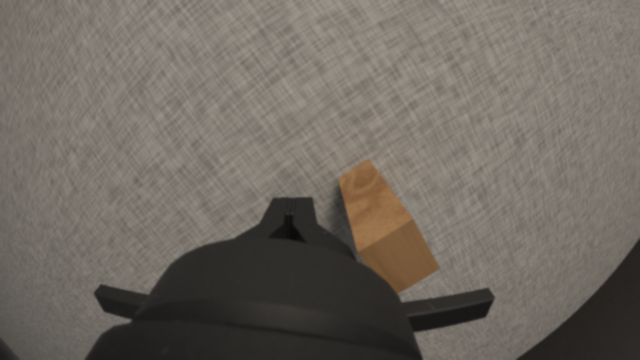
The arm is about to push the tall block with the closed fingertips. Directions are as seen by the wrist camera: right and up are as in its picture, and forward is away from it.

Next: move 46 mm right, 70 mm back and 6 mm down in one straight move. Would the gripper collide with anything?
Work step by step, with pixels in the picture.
Path of the gripper's tip: (293, 216) to (443, 273)
Height above the table: 8 mm to 77 mm
After 4 mm, a finger hits the tall block at (365, 262).
Answer: Yes
